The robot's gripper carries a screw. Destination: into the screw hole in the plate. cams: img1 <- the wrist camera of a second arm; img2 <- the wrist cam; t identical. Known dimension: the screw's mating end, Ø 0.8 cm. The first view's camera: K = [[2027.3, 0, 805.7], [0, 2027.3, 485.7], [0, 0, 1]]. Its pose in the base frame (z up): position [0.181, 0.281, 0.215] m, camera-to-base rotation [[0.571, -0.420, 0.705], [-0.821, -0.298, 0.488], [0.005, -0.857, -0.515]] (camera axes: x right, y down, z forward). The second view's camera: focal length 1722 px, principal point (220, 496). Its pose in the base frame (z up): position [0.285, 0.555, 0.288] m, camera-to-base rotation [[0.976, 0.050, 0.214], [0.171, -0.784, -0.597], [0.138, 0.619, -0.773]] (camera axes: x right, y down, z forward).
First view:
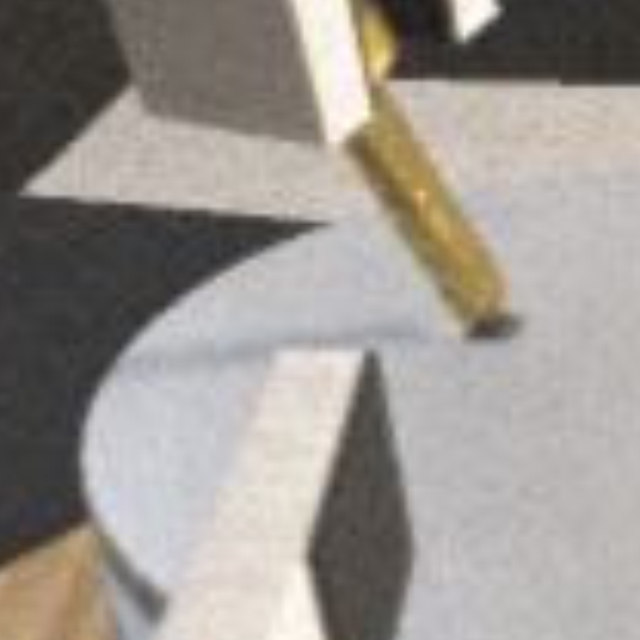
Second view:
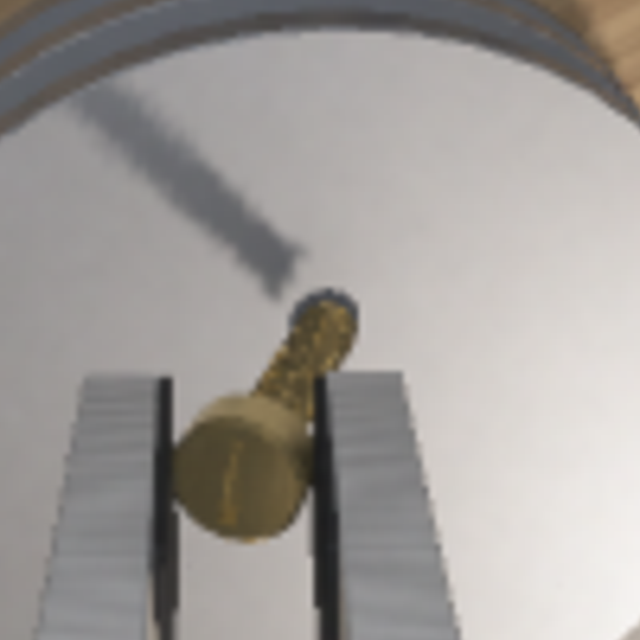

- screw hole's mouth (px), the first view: (489, 325)
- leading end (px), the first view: (480, 299)
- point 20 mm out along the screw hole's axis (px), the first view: (476, 174)
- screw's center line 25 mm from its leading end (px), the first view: (384, 150)
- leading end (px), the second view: (327, 329)
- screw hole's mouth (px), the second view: (324, 320)
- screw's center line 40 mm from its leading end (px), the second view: (244, 468)
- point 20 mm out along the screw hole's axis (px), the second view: (354, 409)
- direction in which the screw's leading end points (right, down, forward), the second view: [0.28, -0.46, 0.84]
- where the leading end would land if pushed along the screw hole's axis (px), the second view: (322, 314)
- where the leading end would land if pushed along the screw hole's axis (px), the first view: (482, 325)
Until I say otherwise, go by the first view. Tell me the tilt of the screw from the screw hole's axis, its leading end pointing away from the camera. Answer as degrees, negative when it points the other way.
15
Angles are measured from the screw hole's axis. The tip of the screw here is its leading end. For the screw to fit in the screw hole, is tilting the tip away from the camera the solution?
No
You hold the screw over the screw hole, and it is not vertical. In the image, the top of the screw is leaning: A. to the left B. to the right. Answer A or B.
A
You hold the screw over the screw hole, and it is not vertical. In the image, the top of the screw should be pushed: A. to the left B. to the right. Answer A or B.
B
